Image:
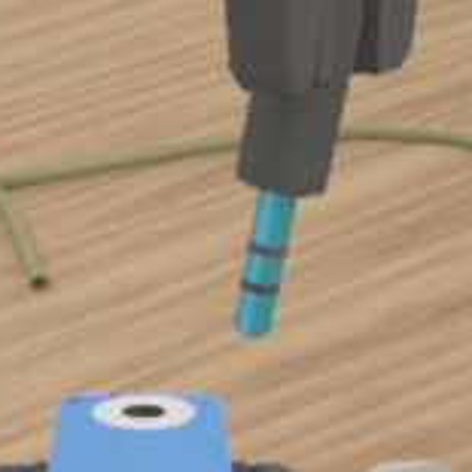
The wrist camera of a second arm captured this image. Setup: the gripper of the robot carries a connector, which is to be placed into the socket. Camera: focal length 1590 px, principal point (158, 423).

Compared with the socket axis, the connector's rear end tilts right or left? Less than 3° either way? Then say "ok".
Right
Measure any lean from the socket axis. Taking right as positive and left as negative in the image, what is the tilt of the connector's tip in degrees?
-9°
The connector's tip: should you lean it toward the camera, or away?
toward
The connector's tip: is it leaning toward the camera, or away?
away
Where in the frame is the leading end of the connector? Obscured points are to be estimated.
(250, 332)
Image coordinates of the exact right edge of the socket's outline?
(166, 412)
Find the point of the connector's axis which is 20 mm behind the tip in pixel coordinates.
(294, 113)
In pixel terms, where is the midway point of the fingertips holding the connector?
(324, 78)
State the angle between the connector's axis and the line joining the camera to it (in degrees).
69°
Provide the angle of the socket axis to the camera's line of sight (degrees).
71°
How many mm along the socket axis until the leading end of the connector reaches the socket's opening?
8.0 mm
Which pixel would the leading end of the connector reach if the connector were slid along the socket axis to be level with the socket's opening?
(249, 417)
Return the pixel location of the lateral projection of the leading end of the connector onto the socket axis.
(143, 327)
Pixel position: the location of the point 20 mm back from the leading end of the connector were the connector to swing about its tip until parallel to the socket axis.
(255, 105)
